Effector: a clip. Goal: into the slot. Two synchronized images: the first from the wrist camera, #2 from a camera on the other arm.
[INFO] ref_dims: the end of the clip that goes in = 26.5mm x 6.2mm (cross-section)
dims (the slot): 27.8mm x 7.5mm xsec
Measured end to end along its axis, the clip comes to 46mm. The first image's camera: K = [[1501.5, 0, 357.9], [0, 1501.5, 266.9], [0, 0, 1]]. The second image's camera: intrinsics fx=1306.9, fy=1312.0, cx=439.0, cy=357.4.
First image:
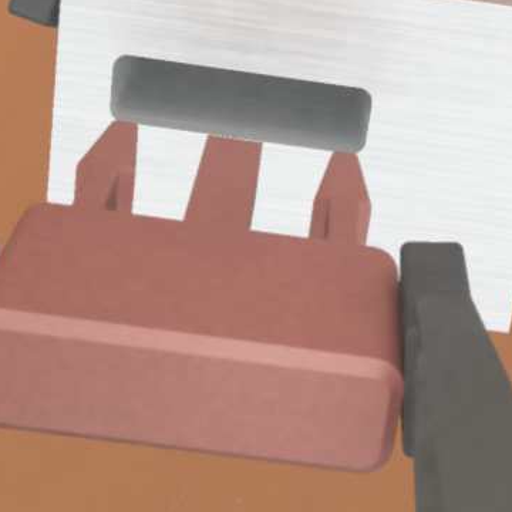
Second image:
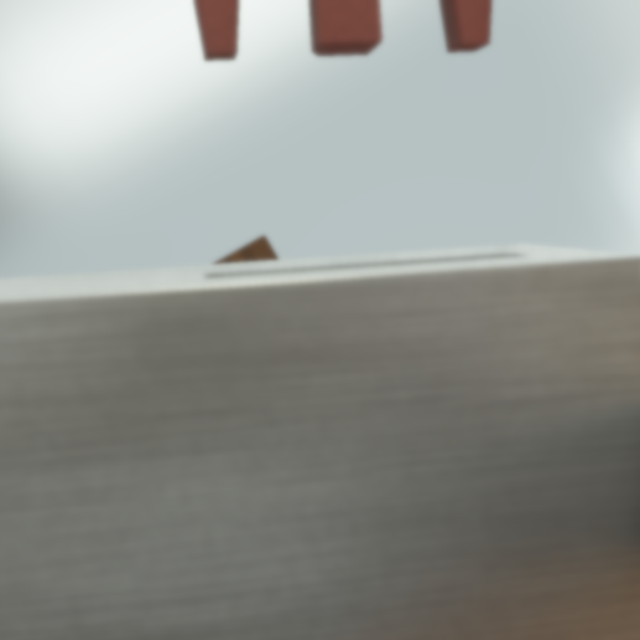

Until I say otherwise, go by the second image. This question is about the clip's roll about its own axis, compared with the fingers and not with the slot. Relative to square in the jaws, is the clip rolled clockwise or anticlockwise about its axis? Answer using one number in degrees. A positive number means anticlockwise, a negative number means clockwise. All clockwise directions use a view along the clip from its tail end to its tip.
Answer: -8
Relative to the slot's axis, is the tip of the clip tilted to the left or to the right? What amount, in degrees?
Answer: 0°
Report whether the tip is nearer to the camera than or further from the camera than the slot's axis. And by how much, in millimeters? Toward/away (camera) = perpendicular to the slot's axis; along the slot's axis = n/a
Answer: 0.3 mm further
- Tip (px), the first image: x=232, y=167
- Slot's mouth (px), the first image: x=240, y=105
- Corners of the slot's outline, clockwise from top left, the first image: x=113, y=52, x=374, y=89, x=364, y=155, x=108, y=120
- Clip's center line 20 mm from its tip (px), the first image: x=213, y=249
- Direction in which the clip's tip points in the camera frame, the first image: [0.00, -0.41, 0.91]
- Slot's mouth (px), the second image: x=366, y=265
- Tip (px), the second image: x=346, y=52
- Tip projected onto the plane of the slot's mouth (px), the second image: x=360, y=265
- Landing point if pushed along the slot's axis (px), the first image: x=245, y=109
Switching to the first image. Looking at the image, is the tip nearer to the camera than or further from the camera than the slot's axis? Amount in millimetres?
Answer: 0.3 mm further
